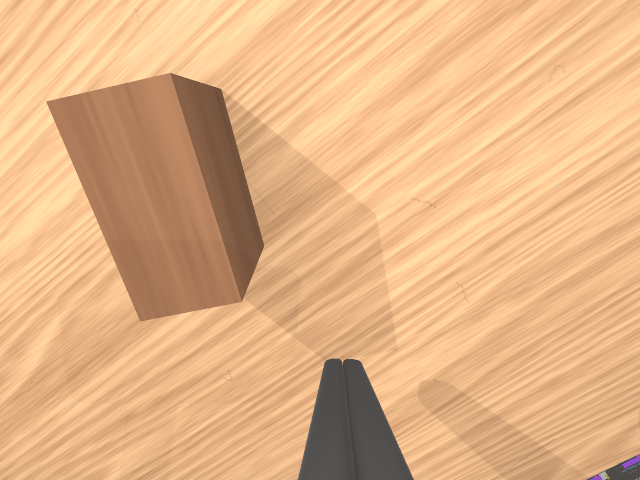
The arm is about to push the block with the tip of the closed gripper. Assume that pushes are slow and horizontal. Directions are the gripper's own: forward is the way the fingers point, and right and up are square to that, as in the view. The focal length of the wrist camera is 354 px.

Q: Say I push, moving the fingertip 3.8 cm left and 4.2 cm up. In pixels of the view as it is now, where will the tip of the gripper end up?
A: (198, 227)

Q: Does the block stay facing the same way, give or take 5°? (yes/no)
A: yes
